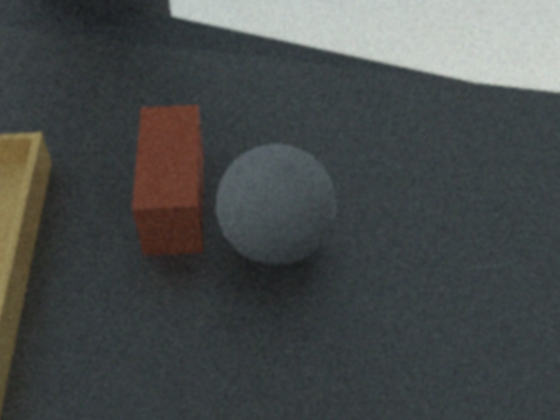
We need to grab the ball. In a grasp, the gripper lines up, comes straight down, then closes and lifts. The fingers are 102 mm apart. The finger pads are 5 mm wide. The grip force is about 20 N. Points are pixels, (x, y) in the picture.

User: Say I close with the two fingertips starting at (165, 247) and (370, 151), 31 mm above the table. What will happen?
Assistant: It's held firmly, and lifts cleanly.
